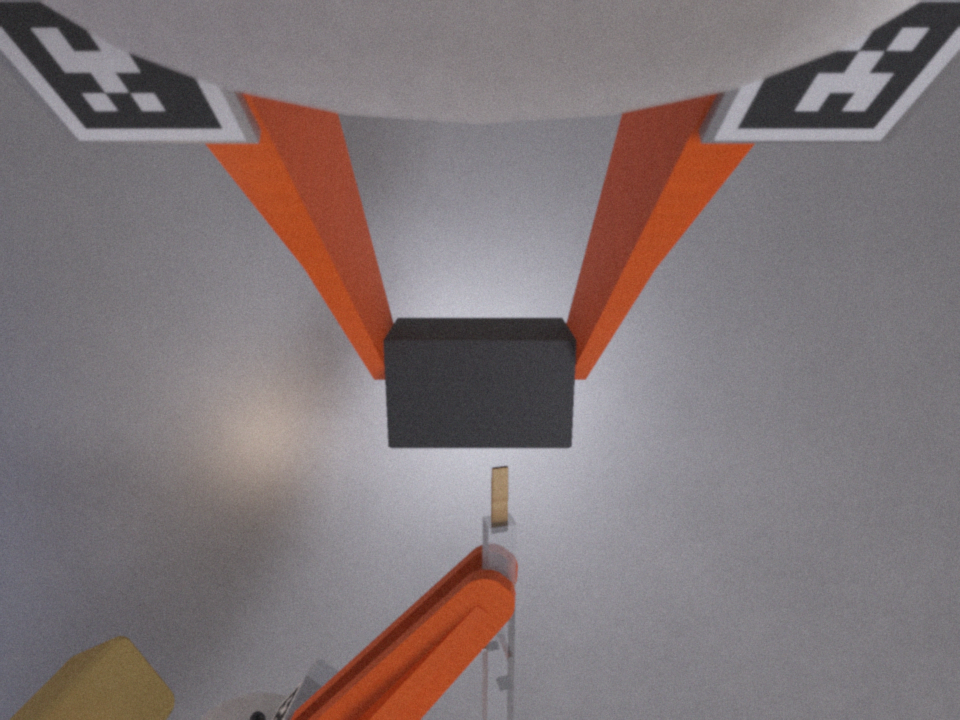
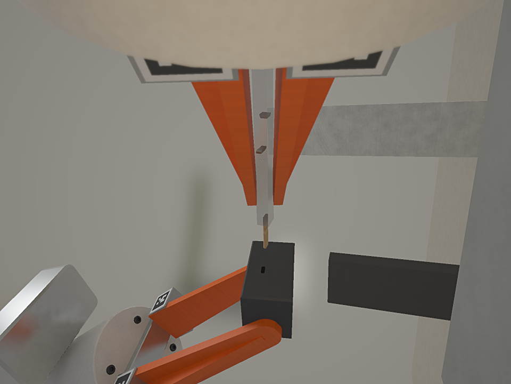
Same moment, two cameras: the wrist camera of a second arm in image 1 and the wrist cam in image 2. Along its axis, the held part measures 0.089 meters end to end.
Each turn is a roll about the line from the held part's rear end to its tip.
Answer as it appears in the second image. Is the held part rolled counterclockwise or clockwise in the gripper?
clockwise
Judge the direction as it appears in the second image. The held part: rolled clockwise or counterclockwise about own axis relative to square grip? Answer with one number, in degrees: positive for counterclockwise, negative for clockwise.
-21.0
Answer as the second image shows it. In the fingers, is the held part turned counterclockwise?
no
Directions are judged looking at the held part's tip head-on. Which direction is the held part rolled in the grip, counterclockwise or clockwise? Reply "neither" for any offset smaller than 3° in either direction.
counterclockwise
